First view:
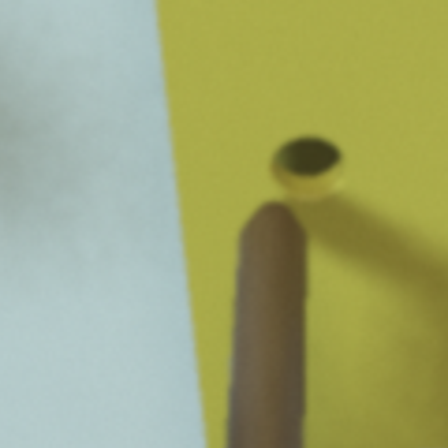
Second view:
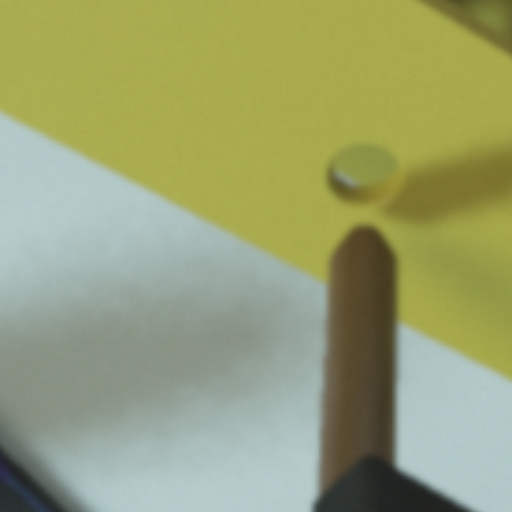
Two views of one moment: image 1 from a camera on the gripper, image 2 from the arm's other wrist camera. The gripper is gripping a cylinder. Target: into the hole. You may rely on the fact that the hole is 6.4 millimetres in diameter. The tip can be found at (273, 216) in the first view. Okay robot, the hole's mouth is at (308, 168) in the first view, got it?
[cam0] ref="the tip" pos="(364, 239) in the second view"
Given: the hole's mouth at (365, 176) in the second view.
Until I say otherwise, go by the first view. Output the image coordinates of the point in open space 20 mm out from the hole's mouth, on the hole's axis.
(313, 310)

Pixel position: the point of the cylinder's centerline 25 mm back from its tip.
(266, 402)

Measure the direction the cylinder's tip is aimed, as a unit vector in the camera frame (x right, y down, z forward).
[0.04, -0.67, 0.74]

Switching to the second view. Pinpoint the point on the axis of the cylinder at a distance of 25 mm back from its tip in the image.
(358, 432)

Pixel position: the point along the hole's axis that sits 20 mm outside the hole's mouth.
(367, 319)

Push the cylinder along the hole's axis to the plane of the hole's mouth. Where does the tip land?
(364, 211)

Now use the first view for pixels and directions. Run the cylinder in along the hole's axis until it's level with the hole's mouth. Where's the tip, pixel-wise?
(273, 189)

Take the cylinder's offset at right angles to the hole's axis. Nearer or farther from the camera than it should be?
farther

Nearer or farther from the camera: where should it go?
nearer

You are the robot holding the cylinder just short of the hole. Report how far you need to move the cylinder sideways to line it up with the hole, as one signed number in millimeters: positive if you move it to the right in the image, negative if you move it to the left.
+3 mm

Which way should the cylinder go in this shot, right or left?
It should go right.

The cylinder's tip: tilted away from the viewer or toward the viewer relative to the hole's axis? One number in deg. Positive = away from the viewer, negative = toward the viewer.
1
